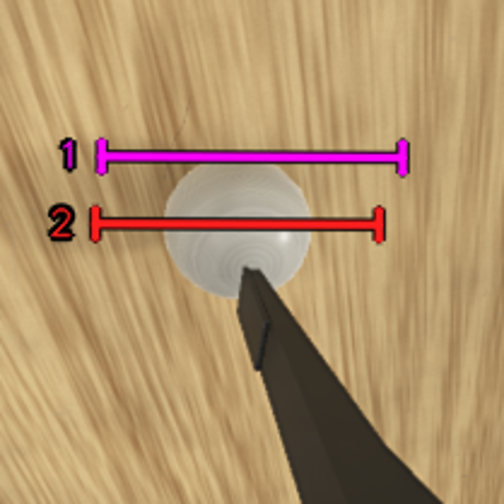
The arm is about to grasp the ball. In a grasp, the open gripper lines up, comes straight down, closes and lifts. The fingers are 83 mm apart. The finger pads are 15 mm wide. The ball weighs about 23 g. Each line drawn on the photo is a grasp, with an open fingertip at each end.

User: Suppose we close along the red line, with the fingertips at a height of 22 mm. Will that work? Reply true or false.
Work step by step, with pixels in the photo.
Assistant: Open fingertips: [95, 223] and [379, 224]
Way in: clear.
The fingers overlap it by 20 mm from their tips.
Width at the pads: 41 mm
Once gripped, the pads press on it about 10° from head-on.
Weight: about 23 g
Center of mass: [235, 226], 2 mm horizontally from the middle of where it's gripped
The pads can hold that.
Answer: true
